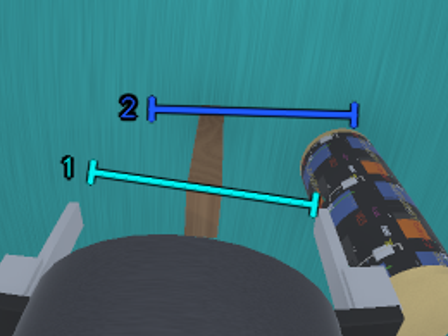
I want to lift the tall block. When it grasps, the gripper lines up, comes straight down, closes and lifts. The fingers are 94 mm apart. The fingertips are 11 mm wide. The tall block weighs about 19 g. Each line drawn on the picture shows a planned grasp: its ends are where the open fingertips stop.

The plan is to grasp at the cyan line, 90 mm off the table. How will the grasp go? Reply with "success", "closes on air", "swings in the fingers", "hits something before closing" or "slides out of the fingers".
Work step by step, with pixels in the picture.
Open fingertips: [91, 172] and [314, 204]
Way in: clear.
The fingers overlap it by 6 mm from their tips.
Width at the pads: 14 mm
Once gripped, the pads press on it head-on.
Weight: about 19 g
Center of mass: [207, 159], 8 mm horizontally from the middle of where it's gripped
The pads can hold that.
Answer: success
